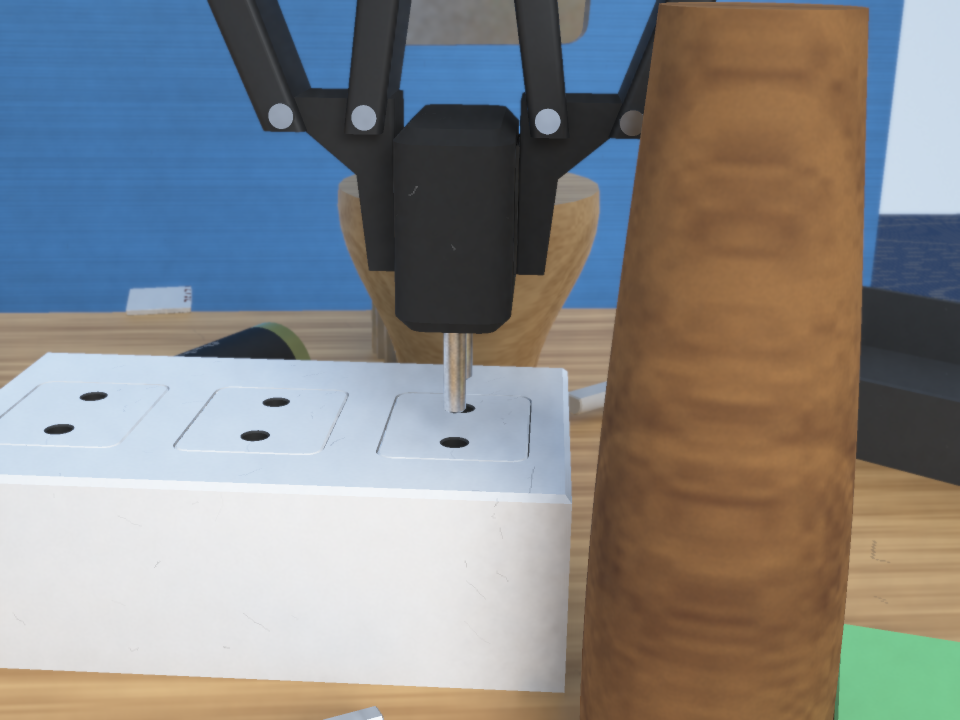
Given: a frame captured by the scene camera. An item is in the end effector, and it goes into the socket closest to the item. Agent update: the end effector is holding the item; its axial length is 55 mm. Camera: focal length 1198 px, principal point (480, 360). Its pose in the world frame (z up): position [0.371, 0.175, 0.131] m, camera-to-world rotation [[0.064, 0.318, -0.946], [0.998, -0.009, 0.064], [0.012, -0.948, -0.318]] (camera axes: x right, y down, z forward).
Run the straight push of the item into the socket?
Yes. It's lined up and straight, so push it straight in.
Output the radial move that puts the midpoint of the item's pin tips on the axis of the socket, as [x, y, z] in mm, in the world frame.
[-0.3, 0.0, 0.0]
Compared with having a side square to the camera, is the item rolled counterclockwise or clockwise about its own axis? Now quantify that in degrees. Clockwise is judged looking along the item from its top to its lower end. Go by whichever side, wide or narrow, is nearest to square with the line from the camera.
4° clockwise
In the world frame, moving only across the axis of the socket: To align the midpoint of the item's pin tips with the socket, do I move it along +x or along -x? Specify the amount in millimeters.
0.3 mm -x
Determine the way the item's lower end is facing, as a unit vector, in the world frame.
[0.00, 0.00, -1.00]
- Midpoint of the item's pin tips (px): (458, 393)
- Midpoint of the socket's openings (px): (458, 424)
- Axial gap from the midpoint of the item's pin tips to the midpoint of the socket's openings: 6.9 mm
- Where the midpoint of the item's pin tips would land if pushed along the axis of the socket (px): (458, 425)
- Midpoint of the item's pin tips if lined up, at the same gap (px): (458, 392)
